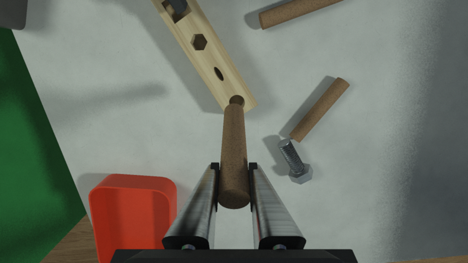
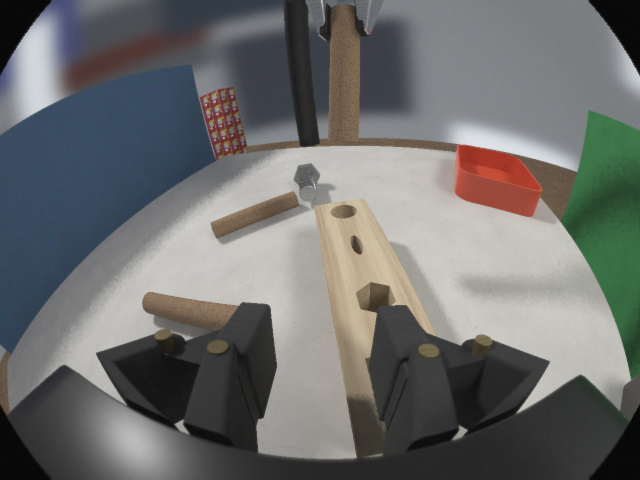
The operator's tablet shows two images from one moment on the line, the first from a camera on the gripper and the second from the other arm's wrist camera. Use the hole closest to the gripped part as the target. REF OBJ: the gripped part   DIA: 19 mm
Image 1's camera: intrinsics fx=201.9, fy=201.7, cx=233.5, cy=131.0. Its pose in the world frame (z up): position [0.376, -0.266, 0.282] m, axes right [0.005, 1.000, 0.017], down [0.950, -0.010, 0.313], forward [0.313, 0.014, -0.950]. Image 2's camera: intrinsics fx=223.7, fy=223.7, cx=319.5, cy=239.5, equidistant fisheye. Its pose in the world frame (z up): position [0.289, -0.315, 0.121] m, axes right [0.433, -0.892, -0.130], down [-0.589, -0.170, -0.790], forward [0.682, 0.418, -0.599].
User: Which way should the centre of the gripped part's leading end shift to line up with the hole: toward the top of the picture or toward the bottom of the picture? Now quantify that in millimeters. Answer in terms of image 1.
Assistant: 0.5 mm down

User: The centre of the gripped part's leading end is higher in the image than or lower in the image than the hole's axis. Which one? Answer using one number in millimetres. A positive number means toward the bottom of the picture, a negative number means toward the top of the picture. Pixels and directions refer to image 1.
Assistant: -0.5

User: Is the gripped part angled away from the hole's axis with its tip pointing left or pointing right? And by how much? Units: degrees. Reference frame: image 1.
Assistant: 1° right

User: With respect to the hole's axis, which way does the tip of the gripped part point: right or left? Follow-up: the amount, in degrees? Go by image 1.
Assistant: 1° right

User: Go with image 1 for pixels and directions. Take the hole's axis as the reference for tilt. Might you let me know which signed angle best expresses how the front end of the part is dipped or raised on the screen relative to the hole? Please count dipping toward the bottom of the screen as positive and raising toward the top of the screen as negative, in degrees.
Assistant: -18°
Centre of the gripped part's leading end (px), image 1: [234, 112]
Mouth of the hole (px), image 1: [236, 102]
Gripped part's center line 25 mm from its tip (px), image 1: [234, 126]
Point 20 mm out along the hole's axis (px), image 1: [237, 106]
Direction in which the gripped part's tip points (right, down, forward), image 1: [0.00, -0.59, 0.81]
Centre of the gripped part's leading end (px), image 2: [343, 141]
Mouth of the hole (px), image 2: [343, 211]
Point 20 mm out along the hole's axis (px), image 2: [341, 186]
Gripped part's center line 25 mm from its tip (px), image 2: [344, 103]
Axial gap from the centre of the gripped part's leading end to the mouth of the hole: 52.1 mm
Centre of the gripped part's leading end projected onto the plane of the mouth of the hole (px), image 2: [349, 212]
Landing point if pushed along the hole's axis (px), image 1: [233, 102]

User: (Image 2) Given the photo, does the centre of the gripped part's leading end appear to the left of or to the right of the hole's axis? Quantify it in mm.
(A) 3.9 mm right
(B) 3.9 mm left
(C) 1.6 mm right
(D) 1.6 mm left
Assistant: A

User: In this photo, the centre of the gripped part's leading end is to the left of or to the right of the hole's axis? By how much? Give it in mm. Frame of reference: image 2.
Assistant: 3.9 mm right

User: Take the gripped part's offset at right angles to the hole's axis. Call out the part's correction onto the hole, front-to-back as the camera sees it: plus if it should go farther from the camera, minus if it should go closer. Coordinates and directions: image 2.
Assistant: +2.2 mm
